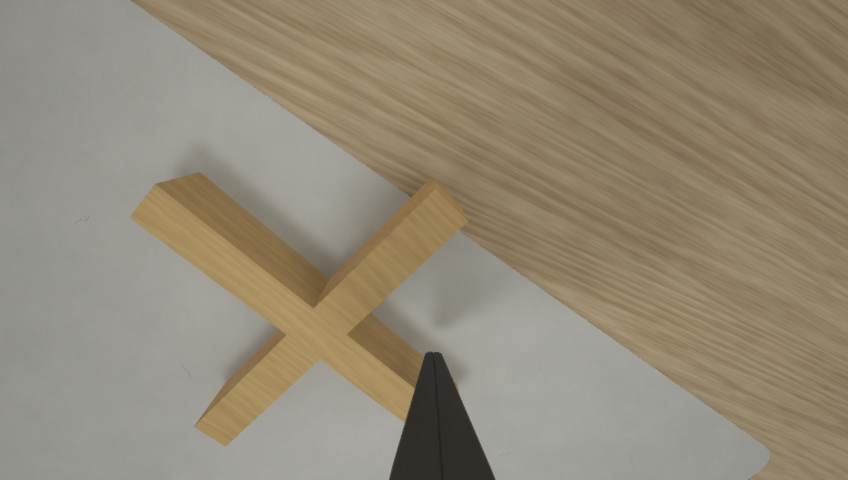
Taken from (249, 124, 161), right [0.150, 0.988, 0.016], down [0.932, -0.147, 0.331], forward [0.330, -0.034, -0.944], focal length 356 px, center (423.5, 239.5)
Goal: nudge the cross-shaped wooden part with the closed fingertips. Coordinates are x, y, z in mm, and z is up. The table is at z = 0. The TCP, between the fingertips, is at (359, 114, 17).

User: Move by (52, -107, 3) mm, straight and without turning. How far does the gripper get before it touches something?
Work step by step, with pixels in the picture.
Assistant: Path of the gripper's tip: (433, 355) to (249, 465)
Height above the table: 17 mm to 20 mm
After 7 mm, a finger hits the cross-shaped wooden part at (406, 391).
Answer: About 7 mm
